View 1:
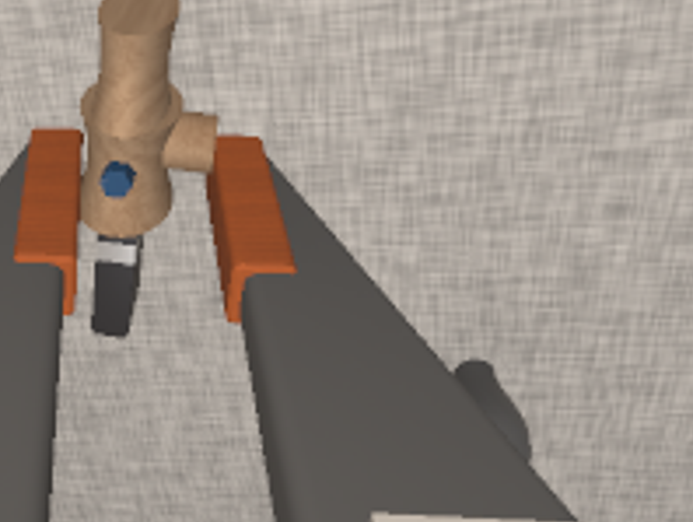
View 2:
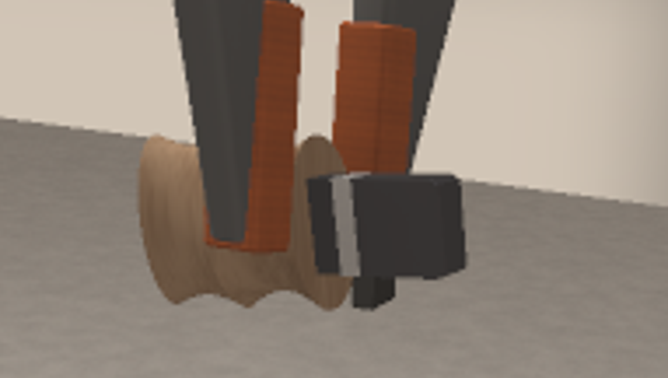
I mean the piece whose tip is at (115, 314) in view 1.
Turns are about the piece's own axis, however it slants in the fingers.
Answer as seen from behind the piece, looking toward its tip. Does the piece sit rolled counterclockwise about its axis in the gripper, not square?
no
